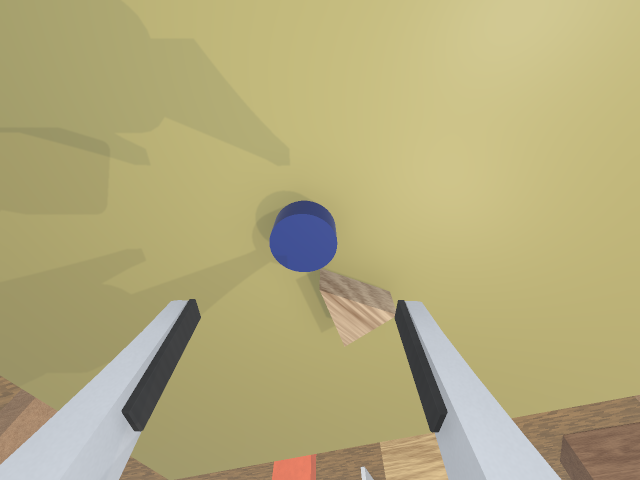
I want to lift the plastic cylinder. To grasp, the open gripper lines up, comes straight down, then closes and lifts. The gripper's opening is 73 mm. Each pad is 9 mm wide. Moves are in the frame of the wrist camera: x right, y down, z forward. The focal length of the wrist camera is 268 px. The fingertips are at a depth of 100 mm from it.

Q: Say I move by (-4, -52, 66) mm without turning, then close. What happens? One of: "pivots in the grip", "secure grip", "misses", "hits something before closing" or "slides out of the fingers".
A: misses

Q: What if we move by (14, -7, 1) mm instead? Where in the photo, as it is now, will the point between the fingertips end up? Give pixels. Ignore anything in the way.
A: (336, 289)

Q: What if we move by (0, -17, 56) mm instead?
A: (305, 254)

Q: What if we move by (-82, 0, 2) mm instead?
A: (79, 307)
